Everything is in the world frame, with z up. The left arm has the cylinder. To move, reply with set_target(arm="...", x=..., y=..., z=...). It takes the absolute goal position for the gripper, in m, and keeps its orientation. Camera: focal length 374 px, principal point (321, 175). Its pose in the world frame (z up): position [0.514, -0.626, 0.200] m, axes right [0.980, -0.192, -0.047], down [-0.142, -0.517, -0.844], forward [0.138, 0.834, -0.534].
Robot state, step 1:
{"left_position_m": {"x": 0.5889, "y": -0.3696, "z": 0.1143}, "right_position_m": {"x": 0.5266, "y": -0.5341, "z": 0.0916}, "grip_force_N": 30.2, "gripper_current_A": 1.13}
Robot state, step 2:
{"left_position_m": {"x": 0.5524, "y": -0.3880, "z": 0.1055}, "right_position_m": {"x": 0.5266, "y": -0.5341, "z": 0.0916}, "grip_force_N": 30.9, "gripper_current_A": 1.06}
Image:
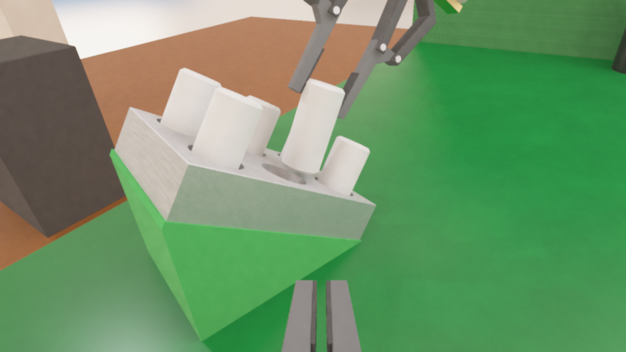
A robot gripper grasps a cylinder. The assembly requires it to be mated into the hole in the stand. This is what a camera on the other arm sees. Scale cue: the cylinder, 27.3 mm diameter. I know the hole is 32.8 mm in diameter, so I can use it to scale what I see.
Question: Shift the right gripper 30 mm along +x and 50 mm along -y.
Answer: set_target(arm="right", x=0.5566, y=-0.5841, z=0.0916)

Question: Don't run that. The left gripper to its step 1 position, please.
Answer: set_target(arm="left", x=0.5889, y=-0.3696, z=0.1143)
